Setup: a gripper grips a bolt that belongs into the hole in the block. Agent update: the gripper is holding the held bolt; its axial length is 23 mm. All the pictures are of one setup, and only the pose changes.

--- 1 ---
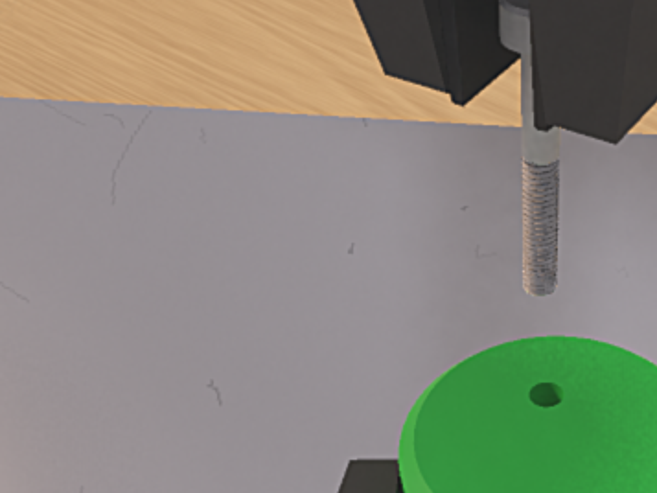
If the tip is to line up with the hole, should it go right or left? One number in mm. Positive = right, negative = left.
0.5

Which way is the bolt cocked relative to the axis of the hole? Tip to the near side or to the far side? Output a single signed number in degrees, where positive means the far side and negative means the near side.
-2
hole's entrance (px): (546, 394)
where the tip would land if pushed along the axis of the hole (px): (541, 380)

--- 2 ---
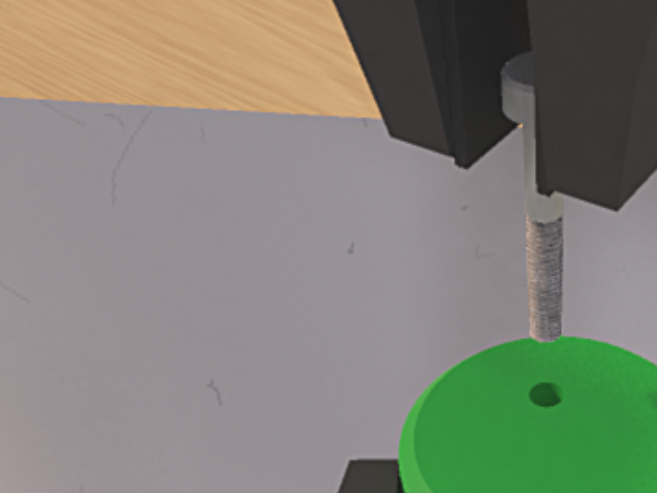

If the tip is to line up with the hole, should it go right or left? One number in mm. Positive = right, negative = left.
0.0

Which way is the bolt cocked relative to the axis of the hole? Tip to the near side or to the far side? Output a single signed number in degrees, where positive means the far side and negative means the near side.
0
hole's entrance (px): (546, 394)
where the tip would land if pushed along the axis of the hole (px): (546, 394)

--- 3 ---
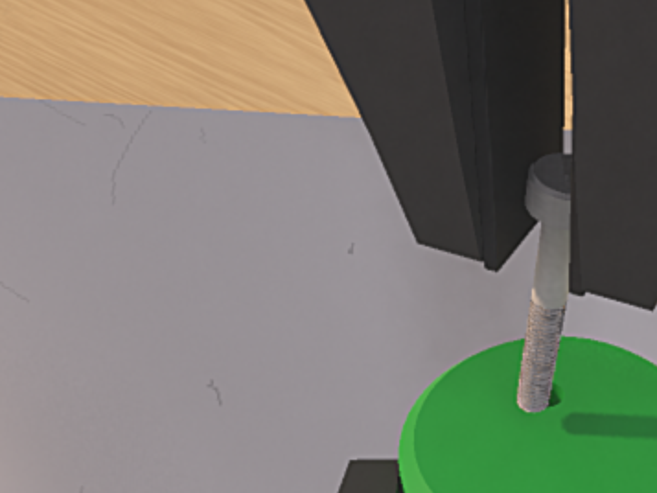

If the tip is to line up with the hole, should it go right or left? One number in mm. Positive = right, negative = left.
1.3

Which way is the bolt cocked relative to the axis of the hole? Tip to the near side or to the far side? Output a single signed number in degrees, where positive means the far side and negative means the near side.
1
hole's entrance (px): (546, 394)
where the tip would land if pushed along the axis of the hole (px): (533, 421)

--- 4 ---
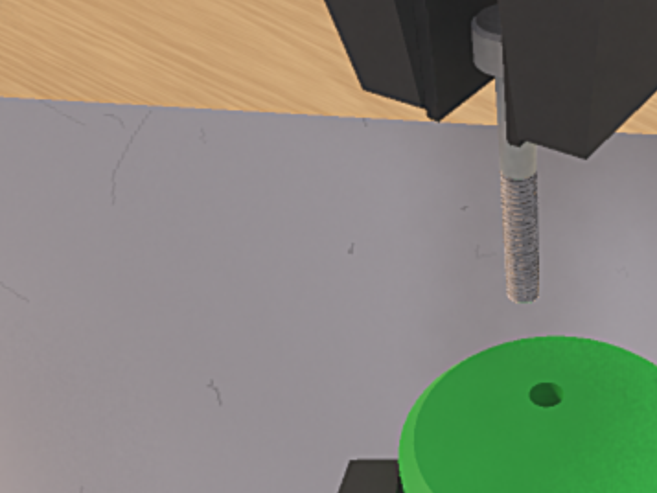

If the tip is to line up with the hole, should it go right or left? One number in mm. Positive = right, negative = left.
1.9

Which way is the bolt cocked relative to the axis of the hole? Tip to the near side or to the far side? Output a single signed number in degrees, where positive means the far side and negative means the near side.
0
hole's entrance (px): (546, 394)
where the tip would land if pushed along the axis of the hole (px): (526, 373)

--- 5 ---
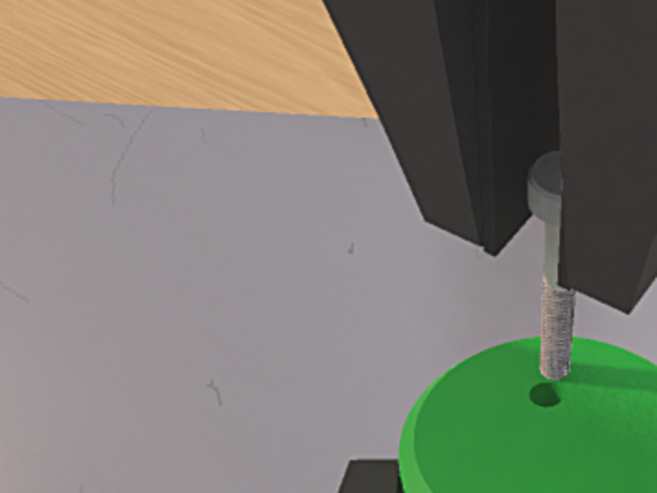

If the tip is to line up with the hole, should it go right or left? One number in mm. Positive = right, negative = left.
-0.8

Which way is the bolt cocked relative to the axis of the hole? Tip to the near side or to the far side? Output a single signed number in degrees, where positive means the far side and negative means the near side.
8
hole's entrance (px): (546, 394)
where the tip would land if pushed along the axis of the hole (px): (554, 371)

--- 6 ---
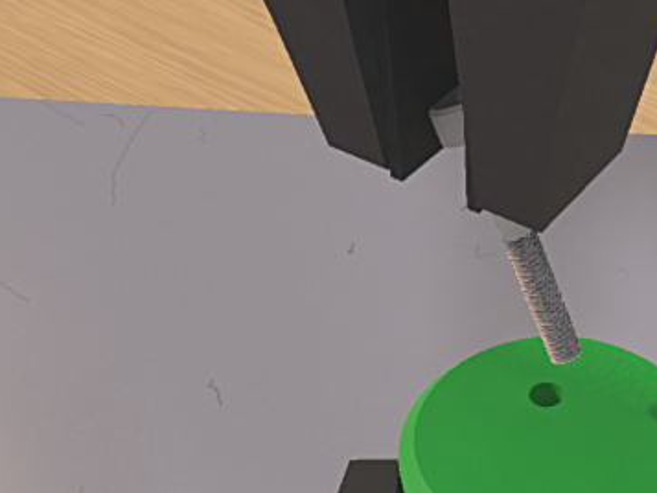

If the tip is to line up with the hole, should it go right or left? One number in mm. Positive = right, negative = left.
-1.8

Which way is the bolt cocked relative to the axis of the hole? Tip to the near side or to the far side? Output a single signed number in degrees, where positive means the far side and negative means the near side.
-10
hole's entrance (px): (546, 394)
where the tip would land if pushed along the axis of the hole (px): (565, 408)

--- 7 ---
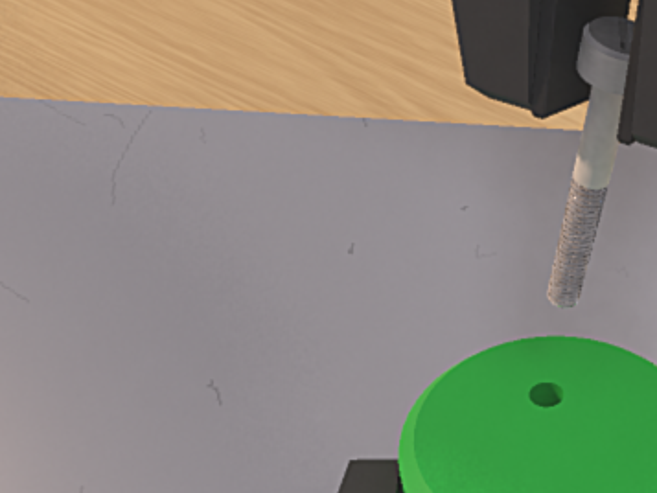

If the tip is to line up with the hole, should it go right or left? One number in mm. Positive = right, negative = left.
-1.5

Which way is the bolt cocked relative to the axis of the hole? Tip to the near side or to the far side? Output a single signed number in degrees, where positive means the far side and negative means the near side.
2
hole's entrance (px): (546, 394)
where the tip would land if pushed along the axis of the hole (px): (562, 374)

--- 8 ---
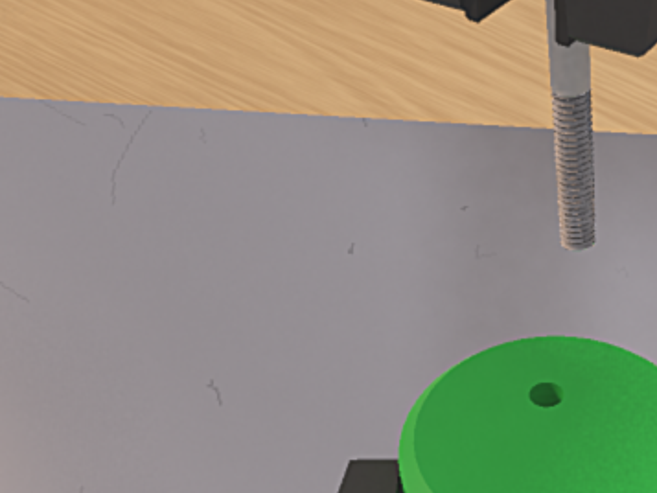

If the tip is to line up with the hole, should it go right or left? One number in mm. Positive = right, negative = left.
-2.8

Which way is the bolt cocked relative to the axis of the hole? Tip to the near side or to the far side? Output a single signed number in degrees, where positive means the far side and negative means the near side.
-6
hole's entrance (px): (546, 394)
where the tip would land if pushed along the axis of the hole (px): (574, 385)
